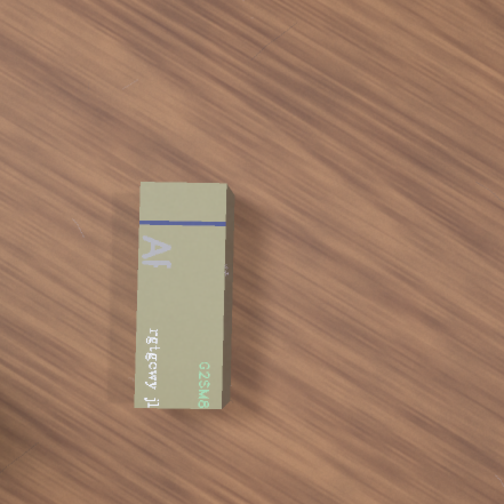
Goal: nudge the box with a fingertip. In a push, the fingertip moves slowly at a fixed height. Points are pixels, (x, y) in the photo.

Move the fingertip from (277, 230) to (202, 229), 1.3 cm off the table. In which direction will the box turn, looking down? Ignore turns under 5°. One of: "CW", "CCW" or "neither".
CCW
